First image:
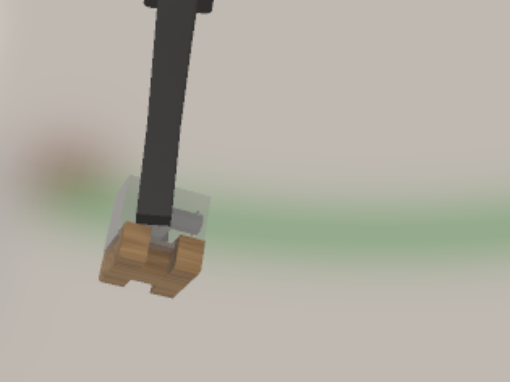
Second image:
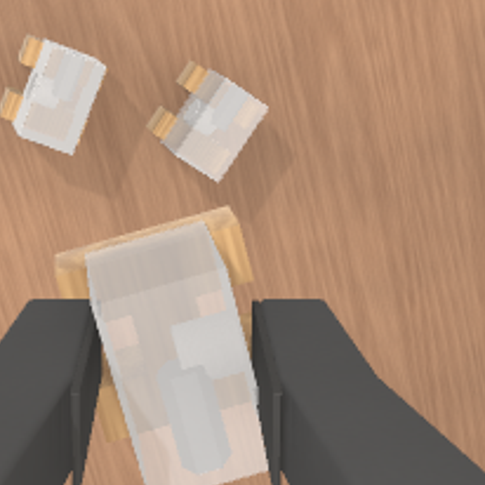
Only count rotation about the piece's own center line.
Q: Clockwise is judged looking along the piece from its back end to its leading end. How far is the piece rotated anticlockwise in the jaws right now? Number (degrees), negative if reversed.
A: 14.5
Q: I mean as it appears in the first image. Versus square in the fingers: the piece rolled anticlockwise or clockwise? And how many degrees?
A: Clockwise, 14.5 degrees
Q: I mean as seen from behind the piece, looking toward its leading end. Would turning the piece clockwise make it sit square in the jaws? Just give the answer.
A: Yes
